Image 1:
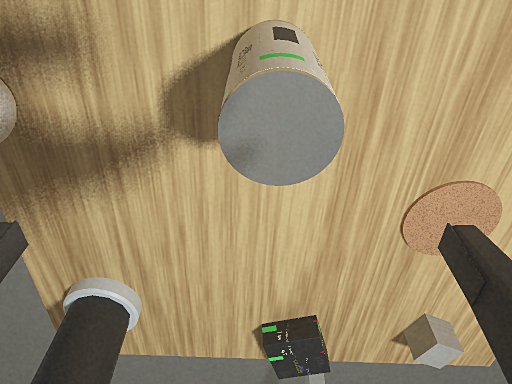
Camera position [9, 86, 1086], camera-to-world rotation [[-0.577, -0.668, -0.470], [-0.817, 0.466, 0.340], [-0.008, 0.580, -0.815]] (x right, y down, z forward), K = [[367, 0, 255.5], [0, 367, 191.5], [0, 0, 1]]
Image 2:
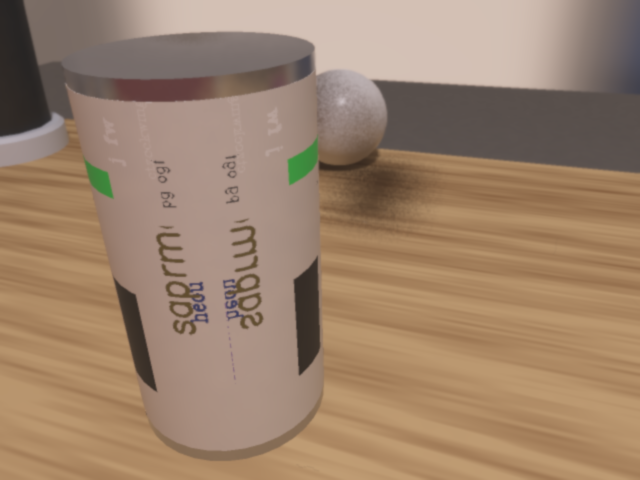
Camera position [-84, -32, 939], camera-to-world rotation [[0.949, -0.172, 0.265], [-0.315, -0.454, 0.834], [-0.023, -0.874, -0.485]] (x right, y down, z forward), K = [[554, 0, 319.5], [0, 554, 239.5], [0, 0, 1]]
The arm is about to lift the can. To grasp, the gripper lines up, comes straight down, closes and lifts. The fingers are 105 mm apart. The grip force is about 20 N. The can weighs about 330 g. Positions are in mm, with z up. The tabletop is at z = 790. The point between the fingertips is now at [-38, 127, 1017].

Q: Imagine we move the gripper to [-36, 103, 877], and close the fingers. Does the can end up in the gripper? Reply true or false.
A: false

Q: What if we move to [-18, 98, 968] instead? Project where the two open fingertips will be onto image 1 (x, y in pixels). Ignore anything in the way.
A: [105, 47] and [447, 48]
